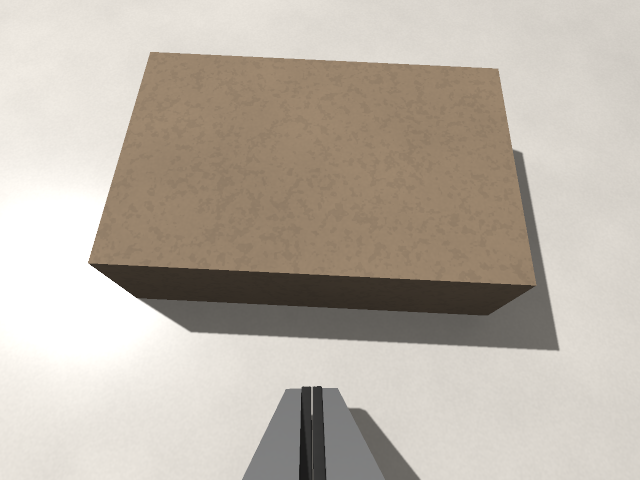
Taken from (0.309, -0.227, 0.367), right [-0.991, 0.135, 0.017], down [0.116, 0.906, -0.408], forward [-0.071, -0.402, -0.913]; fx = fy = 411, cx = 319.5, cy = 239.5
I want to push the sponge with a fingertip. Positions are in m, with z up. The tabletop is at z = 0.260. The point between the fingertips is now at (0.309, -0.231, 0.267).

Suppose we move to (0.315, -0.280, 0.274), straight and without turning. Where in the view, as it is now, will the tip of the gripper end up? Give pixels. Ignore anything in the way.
(264, 201)

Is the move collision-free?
No
